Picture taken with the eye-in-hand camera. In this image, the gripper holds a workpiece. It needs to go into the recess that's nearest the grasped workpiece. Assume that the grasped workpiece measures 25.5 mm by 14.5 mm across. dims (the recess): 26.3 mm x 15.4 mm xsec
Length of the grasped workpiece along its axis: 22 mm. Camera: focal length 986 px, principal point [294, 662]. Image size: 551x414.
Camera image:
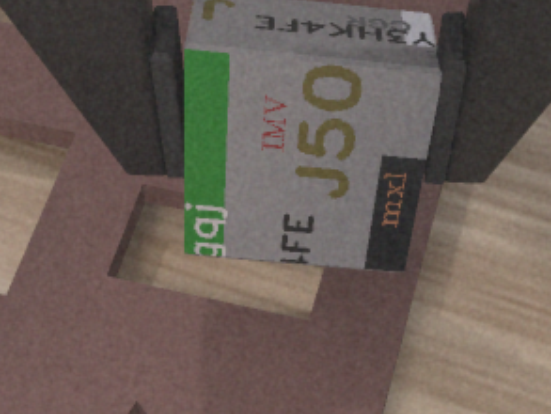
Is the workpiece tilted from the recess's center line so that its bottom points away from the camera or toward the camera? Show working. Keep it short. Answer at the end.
Bottom at [295, 232]
20 mm back along its center line: [312, 49]
If it were straight, that would be at [298, 84]
The difference has a component of 44.0 px away from the camera
At about 7.27 px/mm, that's 44.0 / 7.27 = 6.1 mm
Its upper end leans asin(6.1 / 20) = 18° that way, so its bottom points toward the camera
So: toward
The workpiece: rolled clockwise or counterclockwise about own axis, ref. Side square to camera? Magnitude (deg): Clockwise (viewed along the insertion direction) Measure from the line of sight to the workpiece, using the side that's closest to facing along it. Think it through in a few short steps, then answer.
Across its bottom, its midline runs from [188, 223] to [400, 242]
Square to the camera, that would run from [189, 220] to [400, 244]
So it's rolled about 3° counterclockwise
So: counterclockwise, 3 degrees
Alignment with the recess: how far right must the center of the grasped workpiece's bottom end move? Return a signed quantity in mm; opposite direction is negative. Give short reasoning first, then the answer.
Bottom at [295, 232], recess at [223, 250]
Gap along the axis ≈ 7.3 mm
Pushed straight in, it lands at [294, 275]
Its miss has a component of 70.3 px right
Scale that way ≈ 7.85 px/mm
Offset = 70.3 / 7.85 = 9.0 mm
So: -9.0
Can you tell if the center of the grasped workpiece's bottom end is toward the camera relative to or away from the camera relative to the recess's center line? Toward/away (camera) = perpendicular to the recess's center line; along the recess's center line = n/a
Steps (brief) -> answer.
Bottom at [295, 232], recess at [223, 250]
Gap along the axis ≈ 7.3 mm
Pushed straight in, it lands at [294, 275]
Its miss has a component of 26.6 px toward the camera
Scale that way ≈ 6.34 px/mm
Offset = 26.6 / 6.34 = 4.2 mm
So: toward
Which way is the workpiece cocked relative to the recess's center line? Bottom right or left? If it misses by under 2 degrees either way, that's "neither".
left
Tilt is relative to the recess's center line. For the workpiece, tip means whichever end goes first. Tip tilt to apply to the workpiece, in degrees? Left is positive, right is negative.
-5°
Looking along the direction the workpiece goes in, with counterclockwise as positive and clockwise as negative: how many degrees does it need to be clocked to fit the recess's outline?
-13°
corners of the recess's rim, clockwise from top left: [142, 183], [337, 225], [308, 320], [106, 275]
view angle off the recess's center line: 42 degrees
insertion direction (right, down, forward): [-0.01, 0.33, 0.94]
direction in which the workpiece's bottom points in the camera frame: [-0.09, 0.60, 0.79]
